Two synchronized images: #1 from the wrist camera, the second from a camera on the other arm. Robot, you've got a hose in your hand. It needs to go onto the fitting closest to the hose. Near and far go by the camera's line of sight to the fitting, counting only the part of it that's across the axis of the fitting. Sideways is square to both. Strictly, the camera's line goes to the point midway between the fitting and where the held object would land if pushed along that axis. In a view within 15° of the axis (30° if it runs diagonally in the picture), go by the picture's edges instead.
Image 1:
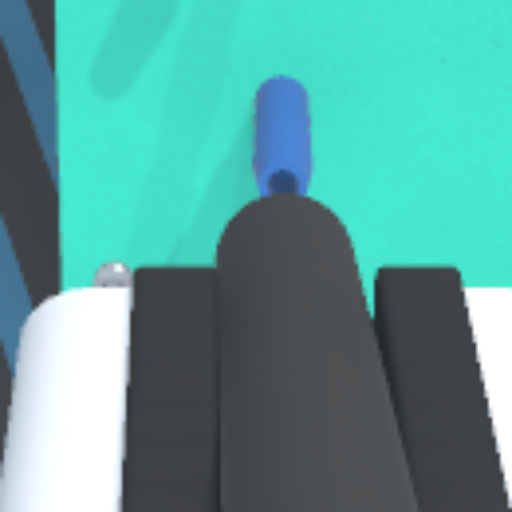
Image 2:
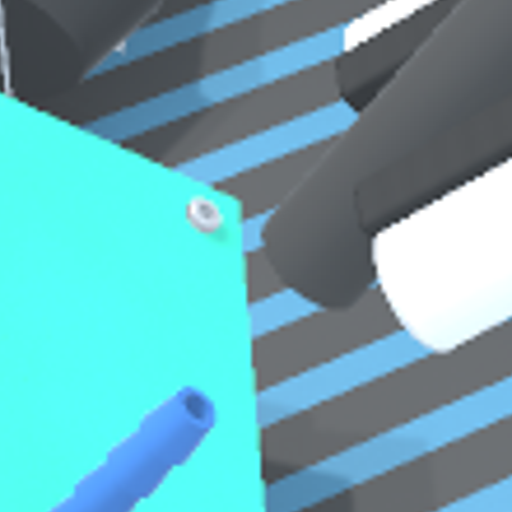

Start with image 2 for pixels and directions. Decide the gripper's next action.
Swing the hose's tail end 3° toward the bottom of the picture, pivoting on its leading end. Shift the hose 2.1 mm toward the bottom of the picture and 1.4 mm to the far side. Then push it straight on.
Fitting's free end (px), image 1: [283, 185]
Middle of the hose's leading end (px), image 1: [284, 261]
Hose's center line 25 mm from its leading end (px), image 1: [310, 446]
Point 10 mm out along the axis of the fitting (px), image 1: [283, 235]
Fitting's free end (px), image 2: [197, 407]
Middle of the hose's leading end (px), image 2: [309, 263]
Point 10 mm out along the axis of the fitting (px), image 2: [263, 343]
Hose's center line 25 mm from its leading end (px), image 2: [484, 71]
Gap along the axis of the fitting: 20.3 mm
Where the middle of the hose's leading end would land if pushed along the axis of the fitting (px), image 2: [174, 397]
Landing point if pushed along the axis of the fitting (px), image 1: [283, 157]
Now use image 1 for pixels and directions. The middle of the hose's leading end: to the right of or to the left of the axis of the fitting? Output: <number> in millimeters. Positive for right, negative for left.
0.1
